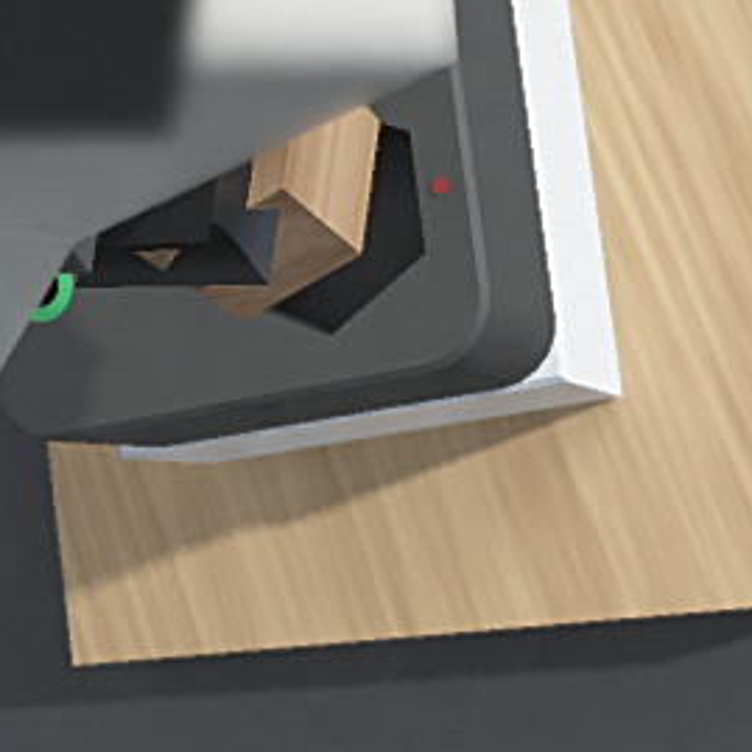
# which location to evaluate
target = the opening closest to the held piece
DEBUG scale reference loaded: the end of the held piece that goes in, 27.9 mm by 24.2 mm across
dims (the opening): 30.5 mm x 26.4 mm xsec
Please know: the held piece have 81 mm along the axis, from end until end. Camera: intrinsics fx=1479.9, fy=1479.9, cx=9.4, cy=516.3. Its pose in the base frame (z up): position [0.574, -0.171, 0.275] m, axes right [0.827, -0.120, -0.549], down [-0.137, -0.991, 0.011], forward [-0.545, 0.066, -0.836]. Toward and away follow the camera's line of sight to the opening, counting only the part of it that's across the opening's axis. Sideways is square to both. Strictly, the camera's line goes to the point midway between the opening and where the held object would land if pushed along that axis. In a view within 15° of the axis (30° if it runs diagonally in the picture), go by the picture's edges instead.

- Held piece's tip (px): (267, 197)
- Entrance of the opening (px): (315, 217)
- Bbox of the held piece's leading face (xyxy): [166, 85, 376, 310]
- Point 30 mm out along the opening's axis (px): (213, 174)
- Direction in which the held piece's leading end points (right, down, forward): [0.56, 0.17, 0.81]
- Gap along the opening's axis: 31.0 mm
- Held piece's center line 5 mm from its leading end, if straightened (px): (247, 189)
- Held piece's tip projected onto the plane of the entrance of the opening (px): (367, 239)

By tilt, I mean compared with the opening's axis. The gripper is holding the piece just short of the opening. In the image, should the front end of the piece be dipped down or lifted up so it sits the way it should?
up

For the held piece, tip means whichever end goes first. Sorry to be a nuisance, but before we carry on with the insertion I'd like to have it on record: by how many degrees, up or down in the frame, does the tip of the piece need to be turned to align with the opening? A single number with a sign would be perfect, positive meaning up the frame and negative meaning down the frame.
+8.5°

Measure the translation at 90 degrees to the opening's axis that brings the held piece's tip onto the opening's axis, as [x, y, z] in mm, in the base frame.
[-6.2, 4.4, 0.0]

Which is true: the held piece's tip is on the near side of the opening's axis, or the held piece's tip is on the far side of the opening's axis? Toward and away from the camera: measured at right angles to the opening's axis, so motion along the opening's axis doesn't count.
Near side

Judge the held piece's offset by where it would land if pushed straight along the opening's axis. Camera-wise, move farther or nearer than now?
Farther

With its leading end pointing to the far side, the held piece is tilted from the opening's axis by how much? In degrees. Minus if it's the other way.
-5.9

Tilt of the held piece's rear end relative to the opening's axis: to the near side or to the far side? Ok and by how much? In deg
Far side, 5.9°

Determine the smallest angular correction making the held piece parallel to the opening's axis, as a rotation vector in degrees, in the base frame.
[10, 0, 0]

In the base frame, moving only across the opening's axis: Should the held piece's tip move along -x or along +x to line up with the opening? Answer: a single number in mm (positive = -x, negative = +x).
6.2

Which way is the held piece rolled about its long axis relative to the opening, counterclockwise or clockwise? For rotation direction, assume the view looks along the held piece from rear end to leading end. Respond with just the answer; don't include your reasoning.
Clockwise

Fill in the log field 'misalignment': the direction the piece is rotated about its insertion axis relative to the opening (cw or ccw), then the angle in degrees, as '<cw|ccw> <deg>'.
cw 11.8

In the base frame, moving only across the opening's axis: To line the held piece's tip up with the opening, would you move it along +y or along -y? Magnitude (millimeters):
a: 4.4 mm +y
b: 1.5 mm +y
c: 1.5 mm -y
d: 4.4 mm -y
a
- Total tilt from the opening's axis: 10.3°
